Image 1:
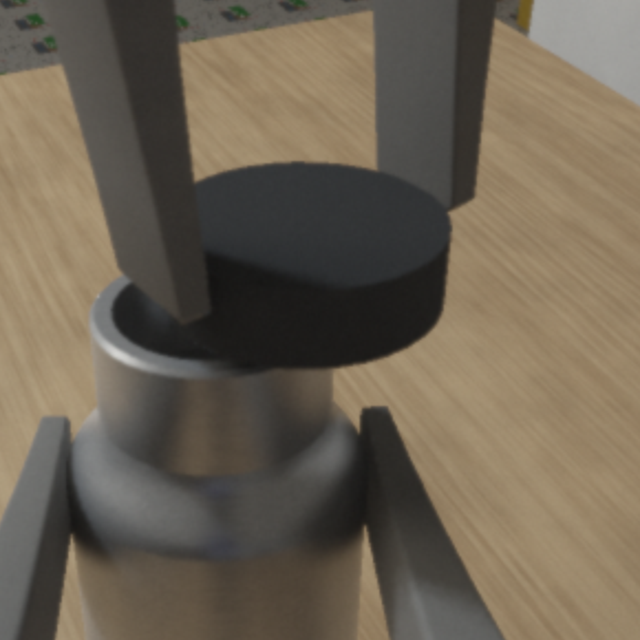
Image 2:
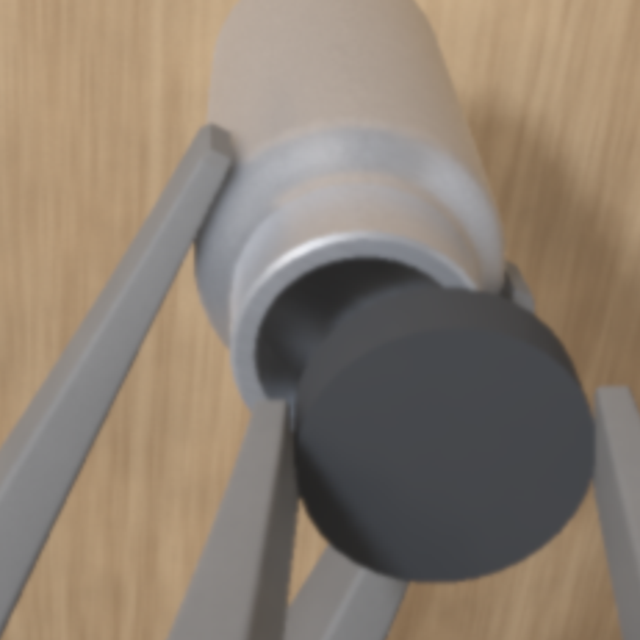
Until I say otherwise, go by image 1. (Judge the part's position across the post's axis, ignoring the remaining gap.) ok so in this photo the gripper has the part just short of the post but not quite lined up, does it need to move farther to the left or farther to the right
farther to the left
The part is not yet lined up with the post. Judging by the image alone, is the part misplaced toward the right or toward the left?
Toward the right
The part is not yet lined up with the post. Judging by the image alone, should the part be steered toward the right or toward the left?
Toward the left
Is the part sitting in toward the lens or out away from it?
in
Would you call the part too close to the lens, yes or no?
Yes
